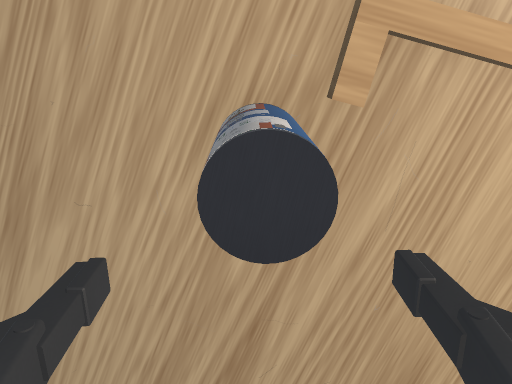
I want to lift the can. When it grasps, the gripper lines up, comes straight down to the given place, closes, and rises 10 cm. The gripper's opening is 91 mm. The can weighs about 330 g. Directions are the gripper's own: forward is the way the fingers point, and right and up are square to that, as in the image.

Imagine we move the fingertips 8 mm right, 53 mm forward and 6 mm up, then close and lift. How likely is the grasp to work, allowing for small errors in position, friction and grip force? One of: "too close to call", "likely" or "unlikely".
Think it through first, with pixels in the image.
Open fingertips: (164, 201) and (371, 196)
Their height above the table: 133 mm
Way in: clear.
Between the pads: nothing. They close 11 mm short of it.
Answer: unlikely

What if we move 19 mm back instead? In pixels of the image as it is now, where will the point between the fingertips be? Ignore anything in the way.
(252, 304)

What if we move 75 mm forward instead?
(249, 197)

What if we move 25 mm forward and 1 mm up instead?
(251, 237)

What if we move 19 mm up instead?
(249, 215)
